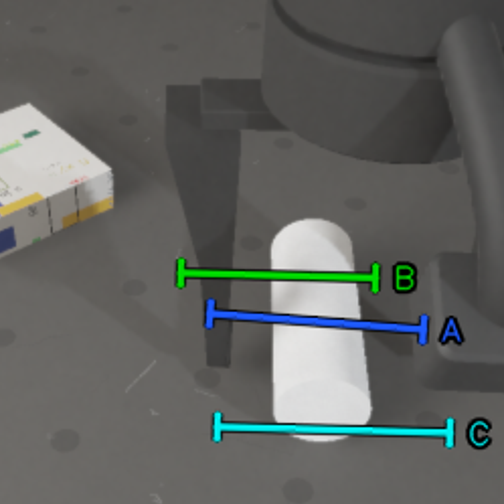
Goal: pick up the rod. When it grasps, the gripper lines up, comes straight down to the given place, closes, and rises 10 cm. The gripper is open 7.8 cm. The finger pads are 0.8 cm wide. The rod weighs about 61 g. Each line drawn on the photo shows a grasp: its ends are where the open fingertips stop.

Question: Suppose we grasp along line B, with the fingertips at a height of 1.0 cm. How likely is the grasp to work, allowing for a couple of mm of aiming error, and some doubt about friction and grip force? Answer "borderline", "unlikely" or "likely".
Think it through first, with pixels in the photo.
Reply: Open fingertips: (180, 273) and (375, 277)
Way in: clear.
The fingers overlap it by 2.2 cm from their tips.
Width at the pads: 3.2 cm
Once gripped, the pads press on it about 5° from head-on.
Weight: about 61 g
Center of mass: (316, 323), 3.3 cm horizontally from the middle of where it's gripped
The pads can hold that.
Answer: likely
